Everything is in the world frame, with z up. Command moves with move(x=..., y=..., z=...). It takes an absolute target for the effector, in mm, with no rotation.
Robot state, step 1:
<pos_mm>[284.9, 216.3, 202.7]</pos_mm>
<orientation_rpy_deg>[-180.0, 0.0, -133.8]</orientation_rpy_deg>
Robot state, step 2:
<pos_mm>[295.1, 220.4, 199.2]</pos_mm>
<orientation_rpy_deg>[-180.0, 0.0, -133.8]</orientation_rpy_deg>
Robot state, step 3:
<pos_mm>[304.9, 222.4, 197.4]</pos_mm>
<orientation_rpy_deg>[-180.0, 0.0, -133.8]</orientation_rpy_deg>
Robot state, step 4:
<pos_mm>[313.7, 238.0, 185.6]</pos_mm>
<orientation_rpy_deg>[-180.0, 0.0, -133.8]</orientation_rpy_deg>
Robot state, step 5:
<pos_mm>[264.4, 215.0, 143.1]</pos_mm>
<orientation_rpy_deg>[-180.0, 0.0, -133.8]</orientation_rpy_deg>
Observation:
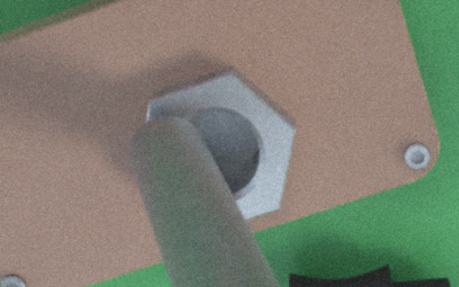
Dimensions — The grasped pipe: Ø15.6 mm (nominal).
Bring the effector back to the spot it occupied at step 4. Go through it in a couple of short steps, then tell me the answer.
Now at [264.4, 215.0, 143.1]
Move by [49.3, 23.0, 42.5]
x: 264.4 + 49.3 = 313.7
y: 215.0 + 23.0 = 238.0
z: 143.1 + 42.5 = 185.6
Final answer: move(x=313.7, y=238.0, z=185.6)
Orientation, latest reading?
[-180.0, 0.0, -133.8]
